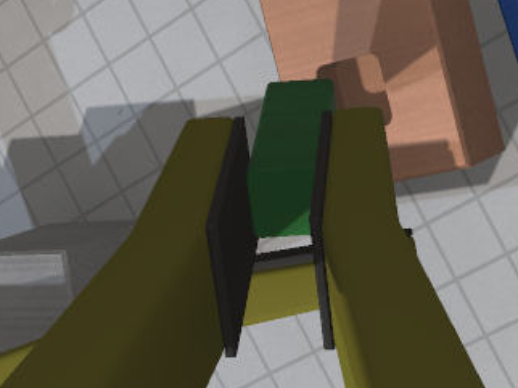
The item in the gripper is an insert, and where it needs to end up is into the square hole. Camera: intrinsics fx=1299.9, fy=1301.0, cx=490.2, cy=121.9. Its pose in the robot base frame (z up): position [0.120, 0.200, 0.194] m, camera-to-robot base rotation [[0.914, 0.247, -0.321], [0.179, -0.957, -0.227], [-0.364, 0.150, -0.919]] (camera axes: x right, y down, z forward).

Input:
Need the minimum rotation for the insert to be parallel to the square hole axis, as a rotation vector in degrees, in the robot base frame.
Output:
[-11, -27, 0]
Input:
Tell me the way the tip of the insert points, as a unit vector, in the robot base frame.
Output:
[-0.46, 0.18, -0.87]
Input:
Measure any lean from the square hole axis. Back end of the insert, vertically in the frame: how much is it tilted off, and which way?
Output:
22°, down
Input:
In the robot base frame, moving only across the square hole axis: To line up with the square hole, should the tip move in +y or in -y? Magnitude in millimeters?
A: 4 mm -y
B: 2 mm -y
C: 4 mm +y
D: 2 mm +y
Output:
D
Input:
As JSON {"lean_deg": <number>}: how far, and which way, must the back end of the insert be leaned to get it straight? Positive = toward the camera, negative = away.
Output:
{"lean_deg": -20}
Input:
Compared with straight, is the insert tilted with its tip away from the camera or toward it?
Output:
It's tilted with its tip away from the camera.
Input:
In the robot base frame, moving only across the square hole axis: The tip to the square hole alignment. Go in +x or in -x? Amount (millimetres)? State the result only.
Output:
+x, 3 mm
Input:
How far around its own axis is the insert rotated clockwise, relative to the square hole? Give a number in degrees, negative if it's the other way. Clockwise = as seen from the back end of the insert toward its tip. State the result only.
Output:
+15
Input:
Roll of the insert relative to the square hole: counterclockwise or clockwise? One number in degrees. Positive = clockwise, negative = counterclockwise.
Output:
+15
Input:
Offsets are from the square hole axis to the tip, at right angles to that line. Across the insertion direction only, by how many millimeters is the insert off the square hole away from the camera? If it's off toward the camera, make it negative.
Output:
+4 mm
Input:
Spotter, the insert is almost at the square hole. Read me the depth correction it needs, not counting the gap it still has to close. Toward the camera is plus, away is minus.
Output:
+4 mm
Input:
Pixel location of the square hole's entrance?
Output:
[353, 95]
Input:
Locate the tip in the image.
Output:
[303, 110]
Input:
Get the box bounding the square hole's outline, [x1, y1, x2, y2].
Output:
[313, 51, 394, 138]
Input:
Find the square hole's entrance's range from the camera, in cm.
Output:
20.3 cm
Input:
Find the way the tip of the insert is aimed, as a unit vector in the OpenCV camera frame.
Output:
[-0.07, -0.41, 0.91]
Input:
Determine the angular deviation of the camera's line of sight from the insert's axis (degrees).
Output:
24°
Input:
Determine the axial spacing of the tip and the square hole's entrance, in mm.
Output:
9 mm
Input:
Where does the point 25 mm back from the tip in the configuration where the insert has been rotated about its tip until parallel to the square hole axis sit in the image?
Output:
[209, 137]
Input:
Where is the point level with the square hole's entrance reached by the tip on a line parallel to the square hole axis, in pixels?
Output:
[332, 101]
